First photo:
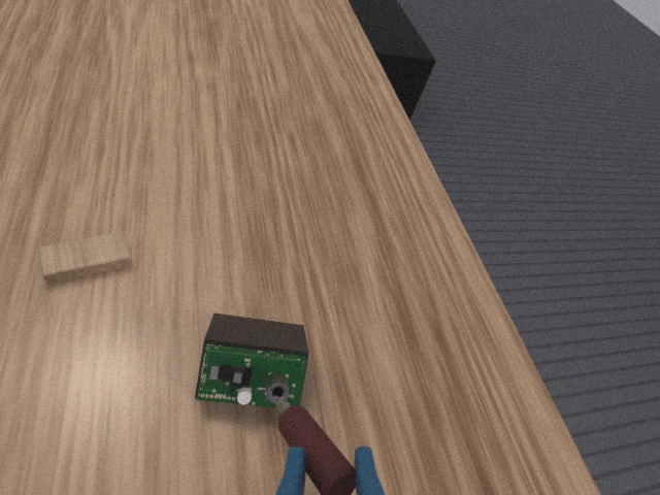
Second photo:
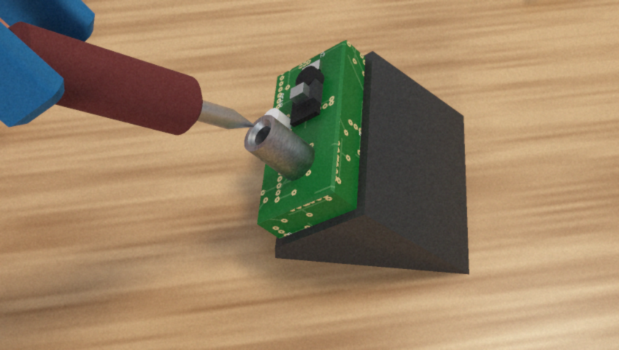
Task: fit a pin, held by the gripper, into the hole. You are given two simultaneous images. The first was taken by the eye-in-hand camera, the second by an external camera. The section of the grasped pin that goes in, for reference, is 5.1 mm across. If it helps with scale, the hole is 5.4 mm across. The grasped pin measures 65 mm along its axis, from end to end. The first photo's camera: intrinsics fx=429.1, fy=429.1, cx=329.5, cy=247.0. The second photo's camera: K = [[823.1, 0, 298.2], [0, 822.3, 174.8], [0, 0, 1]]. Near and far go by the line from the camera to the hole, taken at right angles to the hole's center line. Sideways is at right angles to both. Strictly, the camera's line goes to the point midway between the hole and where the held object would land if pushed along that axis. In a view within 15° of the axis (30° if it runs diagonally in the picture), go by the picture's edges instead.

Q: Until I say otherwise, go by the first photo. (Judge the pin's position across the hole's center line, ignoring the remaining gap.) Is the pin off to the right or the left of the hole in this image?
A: The left
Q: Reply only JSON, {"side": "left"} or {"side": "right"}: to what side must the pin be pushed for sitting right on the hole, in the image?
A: {"side": "right"}
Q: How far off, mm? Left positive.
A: 1.3 mm
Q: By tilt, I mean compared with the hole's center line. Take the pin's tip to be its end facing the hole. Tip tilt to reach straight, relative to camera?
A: 8.6° away from the camera.
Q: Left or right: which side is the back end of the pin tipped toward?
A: Right
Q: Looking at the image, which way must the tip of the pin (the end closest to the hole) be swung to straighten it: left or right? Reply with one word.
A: right
